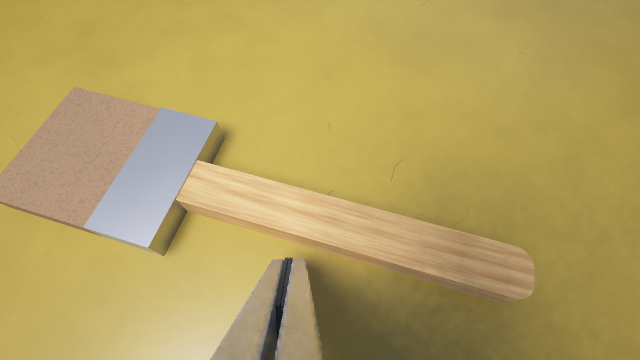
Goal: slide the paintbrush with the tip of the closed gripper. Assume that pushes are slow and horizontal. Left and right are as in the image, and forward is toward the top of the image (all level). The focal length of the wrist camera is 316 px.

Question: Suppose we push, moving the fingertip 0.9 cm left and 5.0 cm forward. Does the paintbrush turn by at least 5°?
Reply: Yes

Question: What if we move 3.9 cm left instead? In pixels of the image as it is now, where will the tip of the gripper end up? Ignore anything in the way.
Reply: (175, 273)
